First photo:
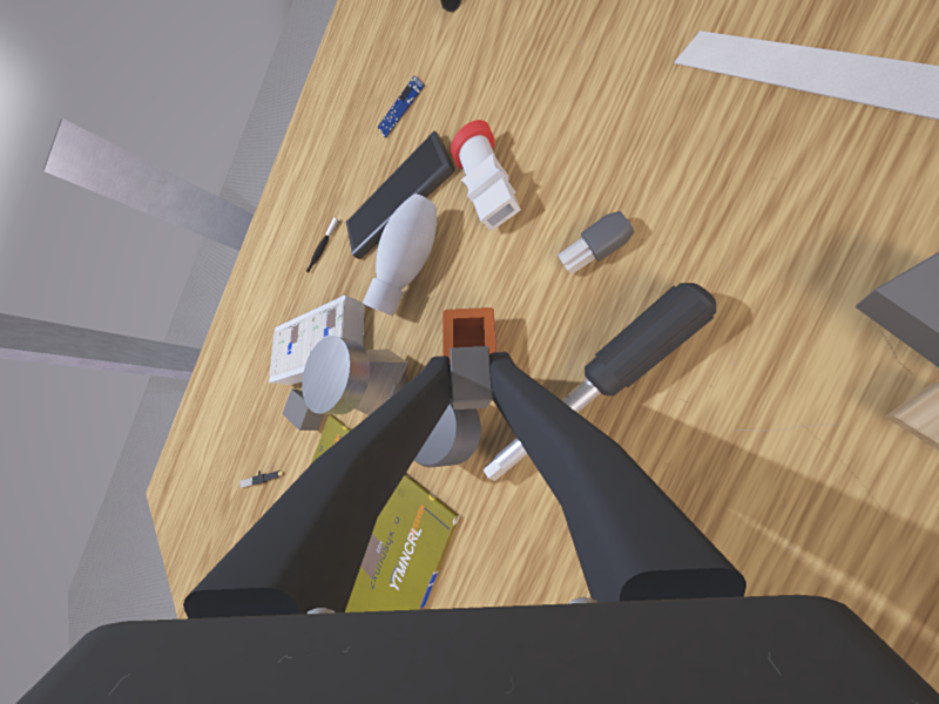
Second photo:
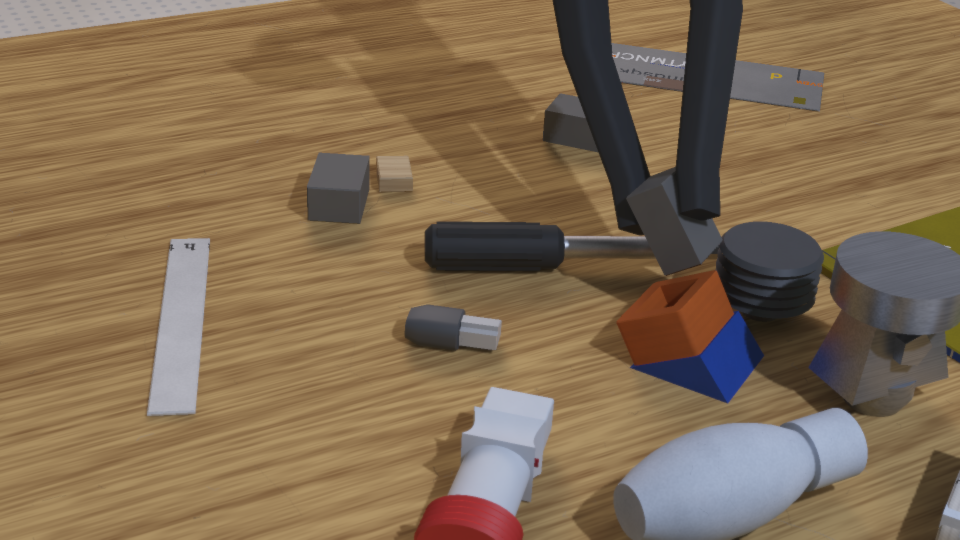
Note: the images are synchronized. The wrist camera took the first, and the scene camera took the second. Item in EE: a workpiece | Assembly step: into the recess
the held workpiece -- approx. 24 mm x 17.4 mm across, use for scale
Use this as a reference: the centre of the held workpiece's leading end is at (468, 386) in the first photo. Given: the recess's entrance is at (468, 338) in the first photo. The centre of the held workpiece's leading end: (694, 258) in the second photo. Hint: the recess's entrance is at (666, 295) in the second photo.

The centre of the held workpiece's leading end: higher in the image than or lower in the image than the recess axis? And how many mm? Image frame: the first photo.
lower, 28.3 mm

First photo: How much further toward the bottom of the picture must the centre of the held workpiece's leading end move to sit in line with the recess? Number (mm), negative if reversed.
-28.3

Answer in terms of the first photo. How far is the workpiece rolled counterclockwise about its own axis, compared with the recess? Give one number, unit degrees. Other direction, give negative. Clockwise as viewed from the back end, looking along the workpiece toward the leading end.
+2

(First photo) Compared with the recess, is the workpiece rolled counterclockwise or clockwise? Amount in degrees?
counterclockwise, 2°

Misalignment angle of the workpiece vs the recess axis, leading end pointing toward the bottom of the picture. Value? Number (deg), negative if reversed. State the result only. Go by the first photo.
0

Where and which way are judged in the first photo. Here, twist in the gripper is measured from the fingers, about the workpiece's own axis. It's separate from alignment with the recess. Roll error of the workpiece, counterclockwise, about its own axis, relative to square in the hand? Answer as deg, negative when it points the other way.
0

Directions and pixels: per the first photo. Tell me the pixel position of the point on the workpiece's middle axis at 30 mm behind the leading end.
(470, 376)

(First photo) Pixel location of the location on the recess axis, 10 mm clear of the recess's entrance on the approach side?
(467, 332)

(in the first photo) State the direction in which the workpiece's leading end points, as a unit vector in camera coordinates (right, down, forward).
[-0.03, 0.24, 0.97]

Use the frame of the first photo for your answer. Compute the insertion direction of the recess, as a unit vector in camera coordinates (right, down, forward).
[0.06, 0.25, 0.97]

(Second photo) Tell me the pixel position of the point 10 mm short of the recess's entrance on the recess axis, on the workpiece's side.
(657, 272)

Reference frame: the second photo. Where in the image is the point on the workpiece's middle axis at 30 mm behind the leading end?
(662, 193)

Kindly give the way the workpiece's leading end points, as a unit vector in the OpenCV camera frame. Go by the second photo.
[0.46, 0.87, 0.16]

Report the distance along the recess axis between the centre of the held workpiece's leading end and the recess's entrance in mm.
2.7 mm

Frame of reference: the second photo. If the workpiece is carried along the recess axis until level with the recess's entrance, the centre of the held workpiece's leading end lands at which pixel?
(696, 264)

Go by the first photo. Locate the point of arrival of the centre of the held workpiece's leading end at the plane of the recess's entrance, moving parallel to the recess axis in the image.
(468, 387)

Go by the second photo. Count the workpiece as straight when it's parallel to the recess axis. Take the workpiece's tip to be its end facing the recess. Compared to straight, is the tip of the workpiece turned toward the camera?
Yes
